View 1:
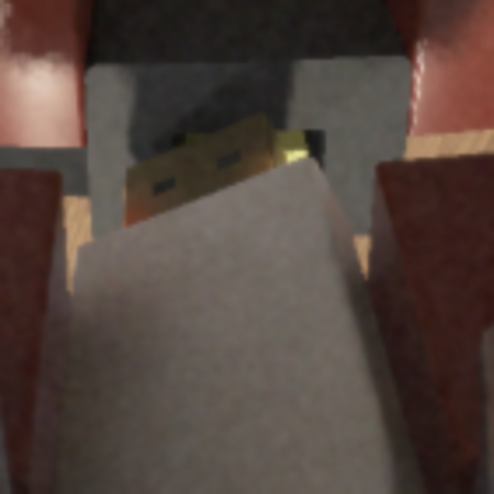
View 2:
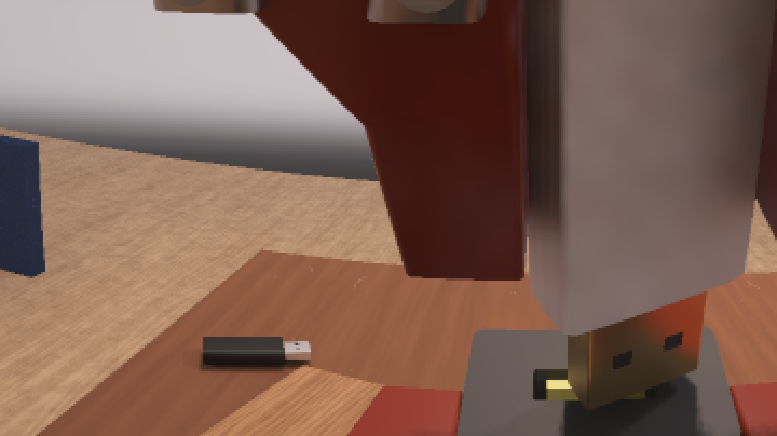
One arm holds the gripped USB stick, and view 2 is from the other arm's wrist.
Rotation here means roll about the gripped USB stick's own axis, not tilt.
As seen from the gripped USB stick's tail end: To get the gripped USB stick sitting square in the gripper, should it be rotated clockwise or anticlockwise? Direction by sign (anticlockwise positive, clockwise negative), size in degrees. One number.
-25
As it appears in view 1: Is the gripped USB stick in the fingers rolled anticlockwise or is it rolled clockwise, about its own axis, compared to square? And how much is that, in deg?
25° anticlockwise
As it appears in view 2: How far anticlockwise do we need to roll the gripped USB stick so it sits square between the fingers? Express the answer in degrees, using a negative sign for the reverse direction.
-25
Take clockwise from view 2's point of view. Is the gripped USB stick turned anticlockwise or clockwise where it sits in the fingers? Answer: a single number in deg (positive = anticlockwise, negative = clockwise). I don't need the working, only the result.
25
